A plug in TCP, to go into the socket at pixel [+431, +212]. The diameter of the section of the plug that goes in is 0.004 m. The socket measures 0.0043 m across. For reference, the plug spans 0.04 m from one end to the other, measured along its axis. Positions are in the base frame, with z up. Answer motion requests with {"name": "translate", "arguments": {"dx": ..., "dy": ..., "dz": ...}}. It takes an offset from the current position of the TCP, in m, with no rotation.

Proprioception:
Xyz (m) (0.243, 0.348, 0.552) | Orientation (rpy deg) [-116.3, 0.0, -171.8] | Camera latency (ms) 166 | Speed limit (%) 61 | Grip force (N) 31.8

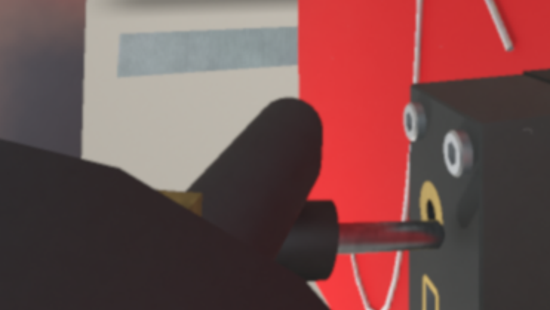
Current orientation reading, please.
[-116.3, 0.0, -171.8]

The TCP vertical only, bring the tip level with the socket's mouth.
{"name": "translate", "arguments": {"dx": 0.000, "dy": 0.000, "dz": -0.002}}

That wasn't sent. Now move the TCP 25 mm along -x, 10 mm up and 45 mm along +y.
{"name": "translate", "arguments": {"dx": -0.025, "dy": 0.045, "dz": 0.010}}
